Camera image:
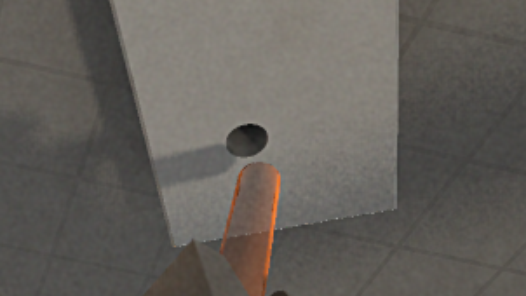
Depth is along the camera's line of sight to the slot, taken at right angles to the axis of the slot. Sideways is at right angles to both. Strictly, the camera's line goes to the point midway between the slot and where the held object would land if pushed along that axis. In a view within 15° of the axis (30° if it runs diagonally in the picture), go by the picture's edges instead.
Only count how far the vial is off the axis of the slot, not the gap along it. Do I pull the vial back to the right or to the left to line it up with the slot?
left
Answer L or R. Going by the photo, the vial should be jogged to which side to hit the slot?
L
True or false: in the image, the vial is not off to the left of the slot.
True
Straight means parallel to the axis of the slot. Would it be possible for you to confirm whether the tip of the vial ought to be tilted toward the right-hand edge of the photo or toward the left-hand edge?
It ought to be tilted toward the left-hand edge.
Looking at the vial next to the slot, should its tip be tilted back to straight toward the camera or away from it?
Its tip should be tilted back toward the camera.
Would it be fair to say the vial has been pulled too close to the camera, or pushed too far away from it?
pulled
